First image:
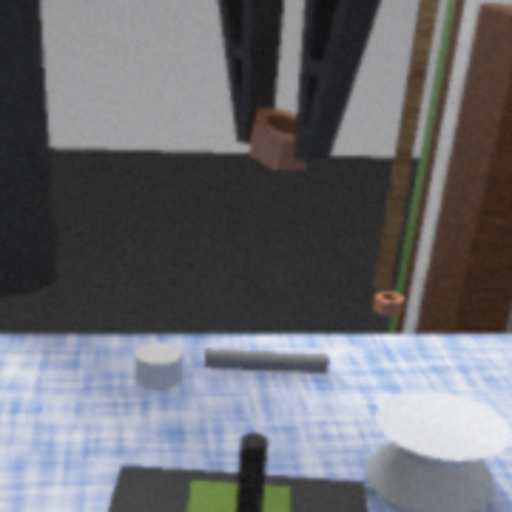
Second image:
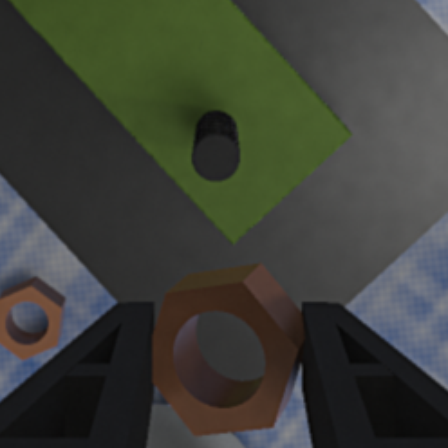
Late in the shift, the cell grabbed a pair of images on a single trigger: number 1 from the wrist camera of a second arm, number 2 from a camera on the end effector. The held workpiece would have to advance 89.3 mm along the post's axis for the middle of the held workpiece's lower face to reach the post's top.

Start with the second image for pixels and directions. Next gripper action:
Tilt the held workpiece's tail end 16.5° right, pivoting on its leading end. Move the held workpiece 2.9 mm left and 4.1 mm up in the image. Then guide it straight on.
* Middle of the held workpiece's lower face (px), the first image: [277, 154]
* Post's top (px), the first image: [254, 439]
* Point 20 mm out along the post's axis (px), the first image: [258, 387]
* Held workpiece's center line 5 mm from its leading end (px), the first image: [282, 137]
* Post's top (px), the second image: [216, 158]
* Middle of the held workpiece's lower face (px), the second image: [238, 335]
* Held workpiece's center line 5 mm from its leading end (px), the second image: [227, 349]
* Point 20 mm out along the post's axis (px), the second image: [215, 179]
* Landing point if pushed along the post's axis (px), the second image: [230, 178]
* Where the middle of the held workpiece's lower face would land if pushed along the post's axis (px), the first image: [256, 432]
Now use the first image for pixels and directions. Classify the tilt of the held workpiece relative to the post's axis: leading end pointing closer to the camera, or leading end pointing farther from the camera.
Farther
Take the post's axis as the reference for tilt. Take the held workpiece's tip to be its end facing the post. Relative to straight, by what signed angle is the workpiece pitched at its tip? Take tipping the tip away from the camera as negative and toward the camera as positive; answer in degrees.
-12.0°
